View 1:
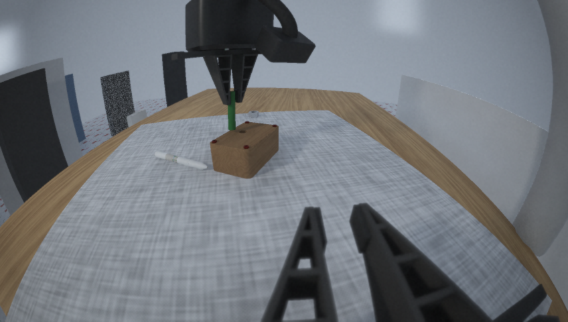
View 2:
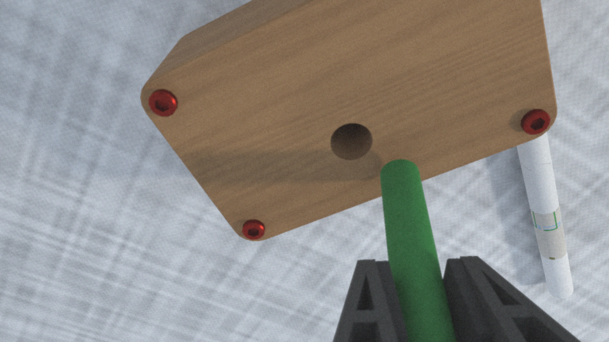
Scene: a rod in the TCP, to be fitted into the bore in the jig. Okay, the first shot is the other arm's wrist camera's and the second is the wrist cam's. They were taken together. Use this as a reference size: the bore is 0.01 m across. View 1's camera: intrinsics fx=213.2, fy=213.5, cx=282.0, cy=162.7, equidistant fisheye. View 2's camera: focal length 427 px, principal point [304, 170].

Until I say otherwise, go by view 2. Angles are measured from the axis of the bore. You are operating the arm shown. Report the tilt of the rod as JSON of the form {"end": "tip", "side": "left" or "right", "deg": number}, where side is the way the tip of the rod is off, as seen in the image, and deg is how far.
{"end": "tip", "side": "right", "deg": 7}
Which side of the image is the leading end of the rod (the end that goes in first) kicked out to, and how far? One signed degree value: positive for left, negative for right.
-7°
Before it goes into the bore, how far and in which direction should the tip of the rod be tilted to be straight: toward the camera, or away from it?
3° away from the camera
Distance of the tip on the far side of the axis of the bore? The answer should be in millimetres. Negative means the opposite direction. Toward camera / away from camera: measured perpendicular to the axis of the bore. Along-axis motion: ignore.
9.8
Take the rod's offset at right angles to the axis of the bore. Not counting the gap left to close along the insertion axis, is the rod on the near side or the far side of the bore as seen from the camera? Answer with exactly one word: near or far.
far
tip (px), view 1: [232, 129]
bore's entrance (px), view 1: [242, 131]
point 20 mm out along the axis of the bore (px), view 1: [242, 115]
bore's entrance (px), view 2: [351, 142]
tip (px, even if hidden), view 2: [399, 173]
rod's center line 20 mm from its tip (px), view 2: [409, 235]
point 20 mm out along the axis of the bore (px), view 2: [362, 192]
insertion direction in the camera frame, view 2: [-0.02, -0.55, 0.84]
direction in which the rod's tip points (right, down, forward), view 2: [0.08, -0.61, 0.79]
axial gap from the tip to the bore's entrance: 3.8 mm
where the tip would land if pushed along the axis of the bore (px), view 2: [396, 164]
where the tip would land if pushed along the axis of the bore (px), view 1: [232, 132]
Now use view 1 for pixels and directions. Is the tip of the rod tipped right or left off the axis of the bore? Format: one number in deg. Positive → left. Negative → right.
2
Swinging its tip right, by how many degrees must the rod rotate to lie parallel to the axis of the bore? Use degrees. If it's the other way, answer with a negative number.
2
